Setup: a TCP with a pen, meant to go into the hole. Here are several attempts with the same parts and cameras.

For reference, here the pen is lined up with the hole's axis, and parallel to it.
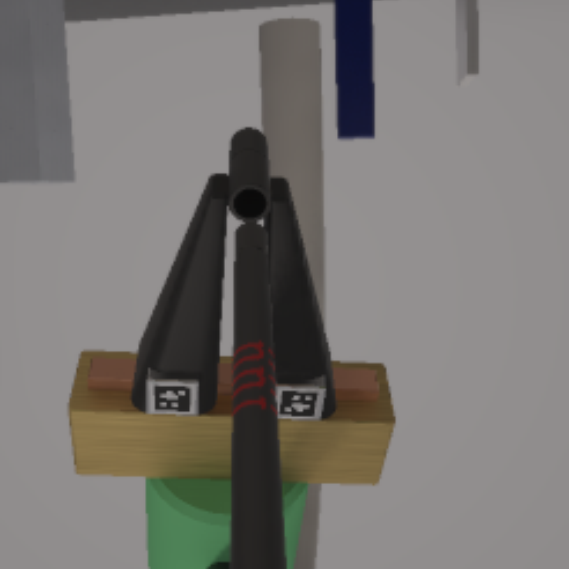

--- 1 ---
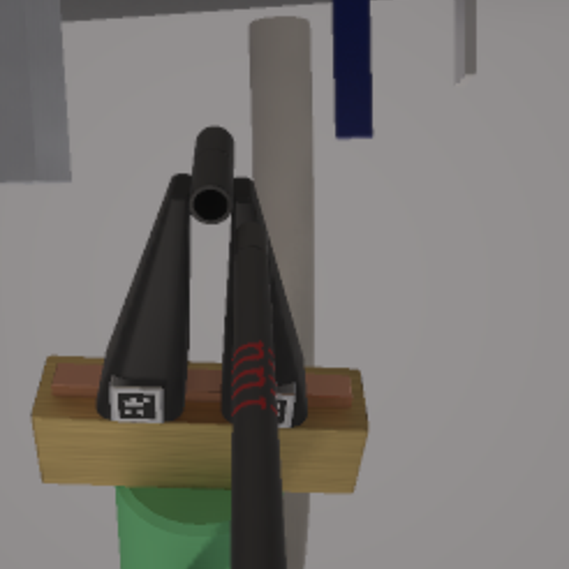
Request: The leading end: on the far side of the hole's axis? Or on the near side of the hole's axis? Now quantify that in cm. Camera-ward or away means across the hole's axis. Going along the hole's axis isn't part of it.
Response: far side, 0.30 cm

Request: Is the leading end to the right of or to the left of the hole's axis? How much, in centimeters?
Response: right, 1.09 cm

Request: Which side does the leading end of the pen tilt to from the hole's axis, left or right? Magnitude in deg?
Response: 0°

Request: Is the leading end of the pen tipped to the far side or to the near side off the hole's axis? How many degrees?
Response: 0°

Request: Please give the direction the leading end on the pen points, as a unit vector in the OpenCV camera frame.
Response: [-0.02, -0.54, 0.84]

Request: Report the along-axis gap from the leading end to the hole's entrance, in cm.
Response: 1.04 cm

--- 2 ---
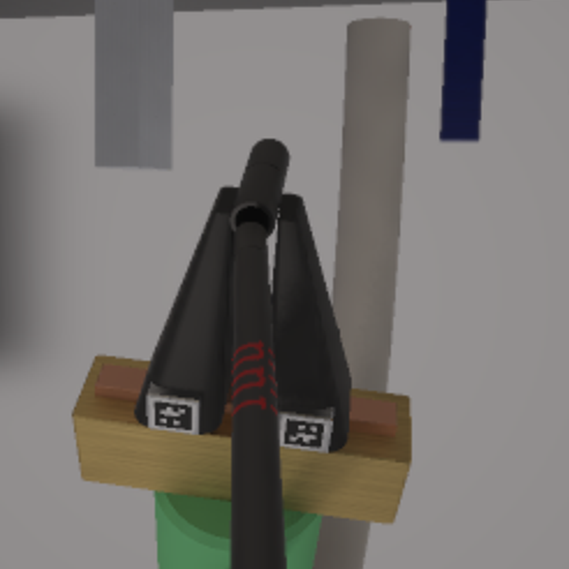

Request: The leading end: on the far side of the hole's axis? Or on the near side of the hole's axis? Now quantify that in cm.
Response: far side, 0.21 cm

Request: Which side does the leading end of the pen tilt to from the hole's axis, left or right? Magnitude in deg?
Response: left, 8°

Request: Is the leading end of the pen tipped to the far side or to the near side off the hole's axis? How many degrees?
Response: far side, 2°

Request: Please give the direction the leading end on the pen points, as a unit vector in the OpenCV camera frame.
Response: [-0.02, -0.54, 0.84]

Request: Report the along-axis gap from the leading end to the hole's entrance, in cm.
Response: 0.28 cm

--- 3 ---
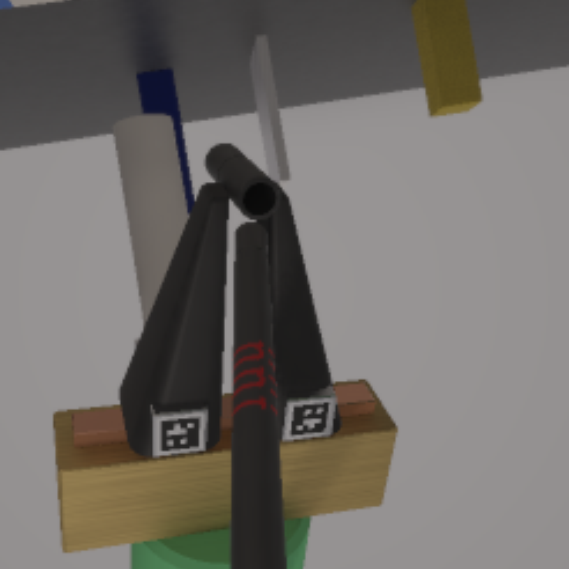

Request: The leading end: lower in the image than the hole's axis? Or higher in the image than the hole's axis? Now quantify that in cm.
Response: lower, 0.54 cm

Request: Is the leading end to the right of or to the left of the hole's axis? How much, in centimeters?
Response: left, 0.59 cm

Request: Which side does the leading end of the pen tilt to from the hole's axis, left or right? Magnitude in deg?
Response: right, 14°

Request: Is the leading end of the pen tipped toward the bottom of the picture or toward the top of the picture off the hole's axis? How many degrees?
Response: up, 9°

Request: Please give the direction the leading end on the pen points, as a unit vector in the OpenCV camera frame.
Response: [-0.02, -0.54, 0.84]

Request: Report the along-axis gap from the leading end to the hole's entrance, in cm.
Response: 1.24 cm

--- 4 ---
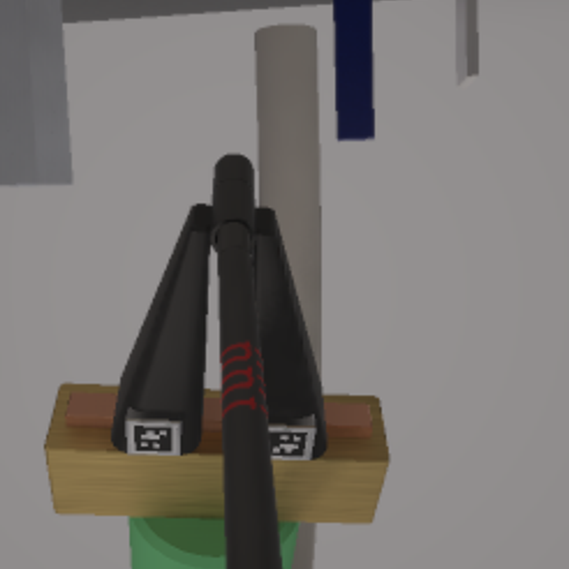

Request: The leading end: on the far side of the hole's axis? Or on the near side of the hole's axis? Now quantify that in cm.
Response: near side, 0.14 cm

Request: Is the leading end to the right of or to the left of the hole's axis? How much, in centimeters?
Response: right, 0.01 cm

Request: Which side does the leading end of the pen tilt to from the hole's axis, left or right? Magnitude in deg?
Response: left, 2°

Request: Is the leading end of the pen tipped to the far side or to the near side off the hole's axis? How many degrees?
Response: 0°

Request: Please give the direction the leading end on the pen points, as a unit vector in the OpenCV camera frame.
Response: [-0.06, -0.54, 0.84]

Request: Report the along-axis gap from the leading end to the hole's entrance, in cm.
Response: 0.03 cm

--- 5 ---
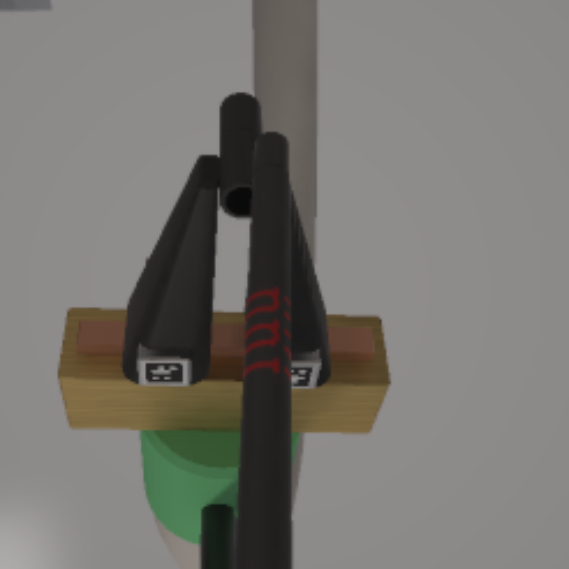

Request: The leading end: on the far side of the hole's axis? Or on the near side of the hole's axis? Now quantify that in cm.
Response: near side, 1.82 cm

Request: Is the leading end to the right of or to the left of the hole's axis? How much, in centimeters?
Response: right, 0.79 cm

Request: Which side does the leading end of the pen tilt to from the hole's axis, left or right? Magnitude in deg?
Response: right, 3°

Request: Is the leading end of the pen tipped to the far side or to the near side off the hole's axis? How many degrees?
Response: 0°

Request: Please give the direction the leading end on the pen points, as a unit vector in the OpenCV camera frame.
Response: [0.02, -0.71, 0.70]

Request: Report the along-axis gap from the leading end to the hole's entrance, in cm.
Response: 0.12 cm

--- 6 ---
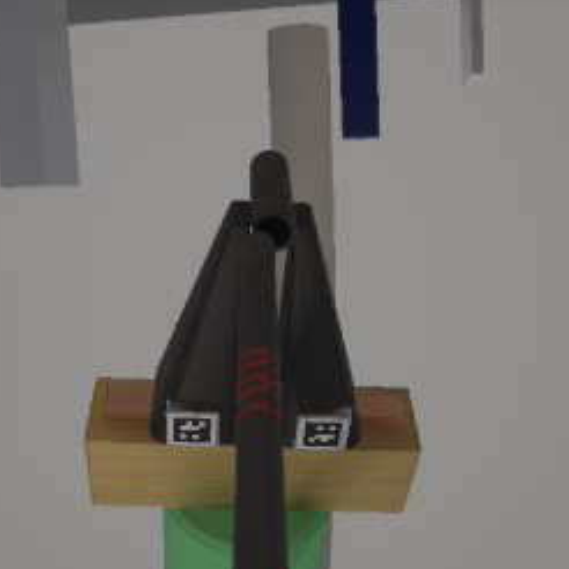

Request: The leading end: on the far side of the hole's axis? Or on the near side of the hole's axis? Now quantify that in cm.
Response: near side, 0.04 cm

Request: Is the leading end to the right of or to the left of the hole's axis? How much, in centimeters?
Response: left, 0.44 cm

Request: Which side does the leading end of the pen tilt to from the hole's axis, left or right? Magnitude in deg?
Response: right, 1°

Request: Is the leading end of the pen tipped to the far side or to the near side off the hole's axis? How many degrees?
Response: far side, 1°

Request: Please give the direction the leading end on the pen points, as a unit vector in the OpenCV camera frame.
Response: [0.00, -0.52, 0.86]

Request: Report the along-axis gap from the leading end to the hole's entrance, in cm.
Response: 0.60 cm

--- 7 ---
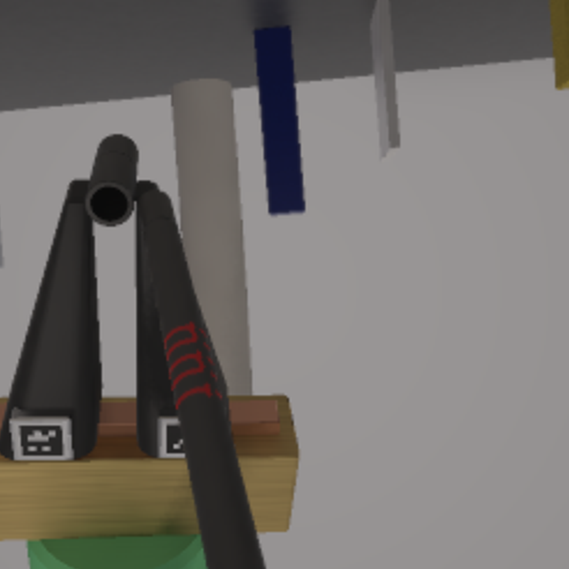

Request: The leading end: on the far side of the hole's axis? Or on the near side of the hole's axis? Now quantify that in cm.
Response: near side, 0.21 cm

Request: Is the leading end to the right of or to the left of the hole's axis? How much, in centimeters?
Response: right, 1.11 cm

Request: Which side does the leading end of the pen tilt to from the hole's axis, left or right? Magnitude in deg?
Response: left, 8°

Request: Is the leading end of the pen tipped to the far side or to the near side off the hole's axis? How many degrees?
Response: near side, 10°

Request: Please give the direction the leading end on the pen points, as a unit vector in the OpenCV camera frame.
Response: [-0.22, -0.60, 0.77]

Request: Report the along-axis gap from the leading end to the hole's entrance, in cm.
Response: 0.09 cm
